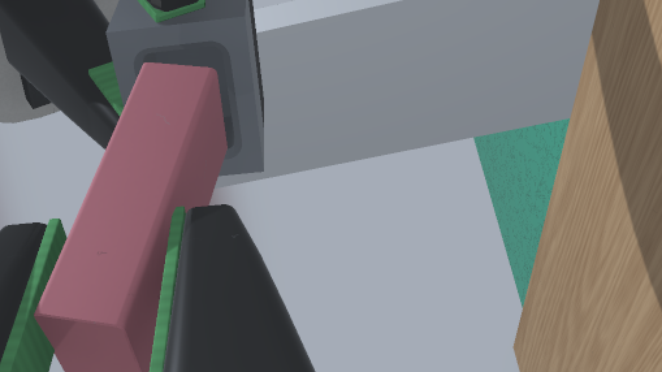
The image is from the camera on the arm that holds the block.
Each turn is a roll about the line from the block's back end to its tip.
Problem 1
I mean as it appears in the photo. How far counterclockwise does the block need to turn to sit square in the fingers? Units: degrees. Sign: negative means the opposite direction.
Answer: 3
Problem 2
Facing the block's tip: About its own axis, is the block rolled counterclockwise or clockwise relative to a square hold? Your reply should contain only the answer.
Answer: Counterclockwise
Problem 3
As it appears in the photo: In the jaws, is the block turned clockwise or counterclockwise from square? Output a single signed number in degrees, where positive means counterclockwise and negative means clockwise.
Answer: -3
